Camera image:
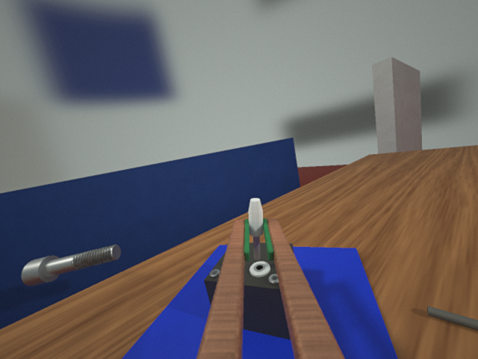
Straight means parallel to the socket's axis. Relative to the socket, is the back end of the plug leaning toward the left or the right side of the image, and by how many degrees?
Toward the right side, 8 degrees
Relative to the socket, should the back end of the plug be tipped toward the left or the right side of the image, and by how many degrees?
Toward the left side, 8 degrees
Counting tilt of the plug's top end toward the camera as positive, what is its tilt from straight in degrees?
5°
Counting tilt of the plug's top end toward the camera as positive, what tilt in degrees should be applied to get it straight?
-5°
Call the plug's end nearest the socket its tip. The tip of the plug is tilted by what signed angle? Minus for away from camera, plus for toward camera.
-5°
